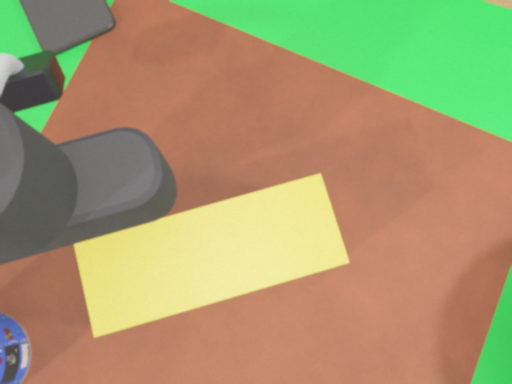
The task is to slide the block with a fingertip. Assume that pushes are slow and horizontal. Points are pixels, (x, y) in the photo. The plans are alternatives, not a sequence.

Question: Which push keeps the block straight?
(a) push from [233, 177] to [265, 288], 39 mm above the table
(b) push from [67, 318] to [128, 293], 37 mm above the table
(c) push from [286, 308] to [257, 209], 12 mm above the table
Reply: (b)

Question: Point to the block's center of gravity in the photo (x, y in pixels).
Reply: [216, 257]
